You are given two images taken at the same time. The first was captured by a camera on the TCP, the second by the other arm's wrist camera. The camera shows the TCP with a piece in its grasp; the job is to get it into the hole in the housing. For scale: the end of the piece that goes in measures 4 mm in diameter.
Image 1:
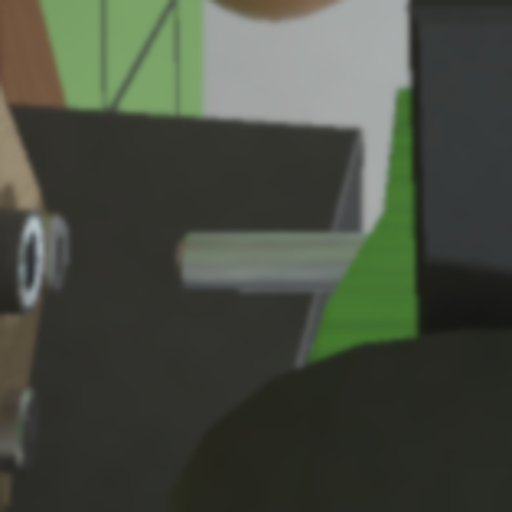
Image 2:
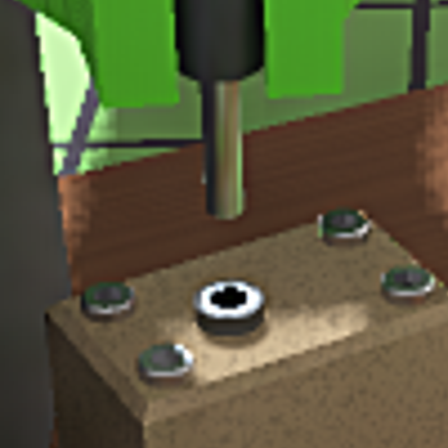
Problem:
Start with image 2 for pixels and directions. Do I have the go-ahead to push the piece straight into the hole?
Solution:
Yes. It's lined up and straight, so guide it straight in.
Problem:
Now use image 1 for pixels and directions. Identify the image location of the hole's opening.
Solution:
(30, 261)
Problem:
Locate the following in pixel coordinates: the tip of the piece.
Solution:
(179, 261)
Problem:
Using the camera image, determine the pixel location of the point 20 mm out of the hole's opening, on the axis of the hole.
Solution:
(302, 261)
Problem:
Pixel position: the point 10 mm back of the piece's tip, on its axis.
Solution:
(315, 261)
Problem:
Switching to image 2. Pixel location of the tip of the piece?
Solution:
(225, 213)
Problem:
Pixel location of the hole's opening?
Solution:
(228, 298)
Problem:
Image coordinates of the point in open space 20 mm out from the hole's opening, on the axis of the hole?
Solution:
(221, 139)
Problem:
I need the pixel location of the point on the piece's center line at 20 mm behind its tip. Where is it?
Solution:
(217, 44)
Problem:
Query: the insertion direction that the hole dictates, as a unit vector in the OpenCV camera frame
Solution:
[-0.01, 0.79, 0.61]
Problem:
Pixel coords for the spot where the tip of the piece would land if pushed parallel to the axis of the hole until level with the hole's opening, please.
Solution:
(229, 298)
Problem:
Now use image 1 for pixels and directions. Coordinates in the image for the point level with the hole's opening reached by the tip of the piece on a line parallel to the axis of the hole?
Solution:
(30, 261)
